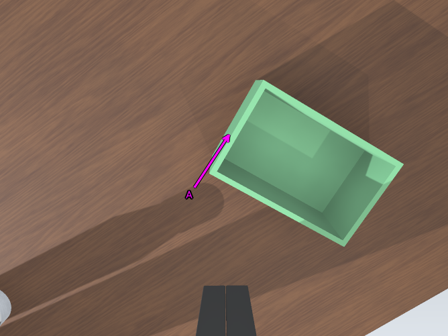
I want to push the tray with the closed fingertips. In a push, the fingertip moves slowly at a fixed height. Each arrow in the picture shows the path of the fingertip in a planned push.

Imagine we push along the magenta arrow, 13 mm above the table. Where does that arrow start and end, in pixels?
From (194, 186) to (228, 135)

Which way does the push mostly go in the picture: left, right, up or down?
up

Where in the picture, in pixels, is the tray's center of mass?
(296, 158)

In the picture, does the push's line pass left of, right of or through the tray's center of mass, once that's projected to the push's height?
Left of it

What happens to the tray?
It slides, and turns clockwise by about 25° (seen from above).
